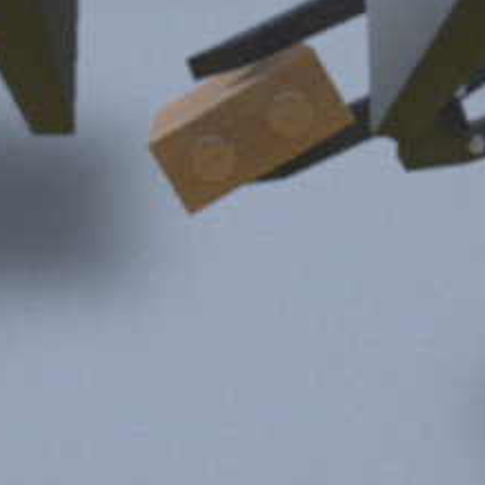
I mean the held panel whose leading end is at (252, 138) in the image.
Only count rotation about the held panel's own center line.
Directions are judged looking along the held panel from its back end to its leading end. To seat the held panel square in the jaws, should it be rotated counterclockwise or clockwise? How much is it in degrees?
counterclockwise, 10 deg
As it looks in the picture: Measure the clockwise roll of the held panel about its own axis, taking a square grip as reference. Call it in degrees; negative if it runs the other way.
-10
